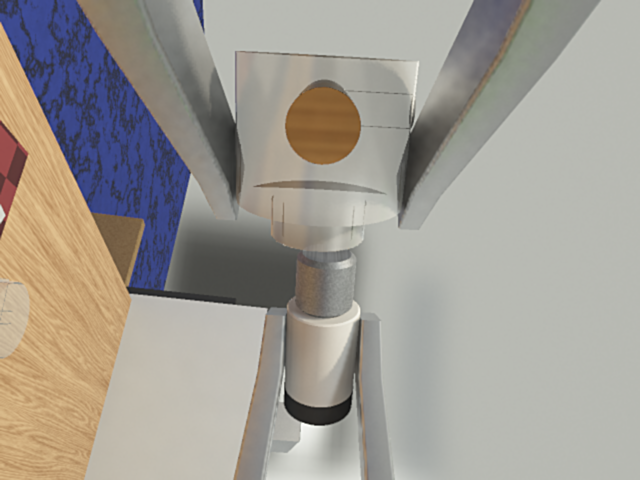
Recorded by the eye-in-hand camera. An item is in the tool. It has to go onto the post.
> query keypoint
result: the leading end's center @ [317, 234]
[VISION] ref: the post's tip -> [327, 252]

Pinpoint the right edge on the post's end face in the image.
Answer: [351, 254]
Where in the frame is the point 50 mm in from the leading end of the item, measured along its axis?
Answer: [325, 91]
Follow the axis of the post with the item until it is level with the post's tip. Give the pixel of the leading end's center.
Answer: [315, 263]
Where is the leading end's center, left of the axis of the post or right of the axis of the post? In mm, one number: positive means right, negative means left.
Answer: -4
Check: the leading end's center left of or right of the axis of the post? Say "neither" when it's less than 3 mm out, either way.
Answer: left
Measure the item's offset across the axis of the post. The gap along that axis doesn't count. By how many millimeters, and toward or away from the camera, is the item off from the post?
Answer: 11 mm toward the camera.
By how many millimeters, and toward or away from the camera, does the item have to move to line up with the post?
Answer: 11 mm away from the camera.
